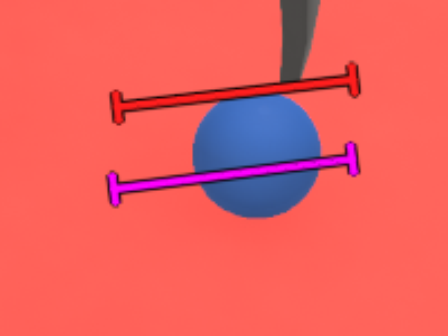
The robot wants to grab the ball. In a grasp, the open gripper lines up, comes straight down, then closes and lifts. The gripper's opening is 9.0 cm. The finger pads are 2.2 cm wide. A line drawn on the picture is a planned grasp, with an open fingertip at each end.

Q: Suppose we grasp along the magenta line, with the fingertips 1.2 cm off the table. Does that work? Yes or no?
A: Yes
